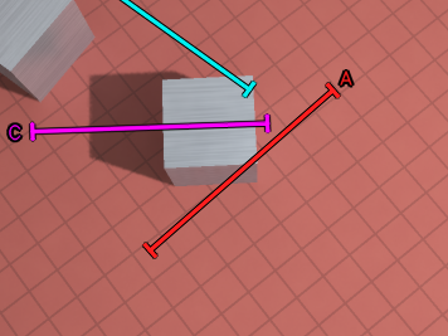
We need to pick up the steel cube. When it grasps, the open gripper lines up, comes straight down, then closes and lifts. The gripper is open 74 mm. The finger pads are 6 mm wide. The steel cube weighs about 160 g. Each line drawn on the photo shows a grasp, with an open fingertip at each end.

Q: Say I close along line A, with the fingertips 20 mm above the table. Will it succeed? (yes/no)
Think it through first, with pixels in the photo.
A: Open fingertips: (150, 250) and (332, 90)
Way in: clear.
The fingers overlap it by 7 mm from their tips.
They meet a corner or a slope.
That's too steep for friction to hold.
Answer: no
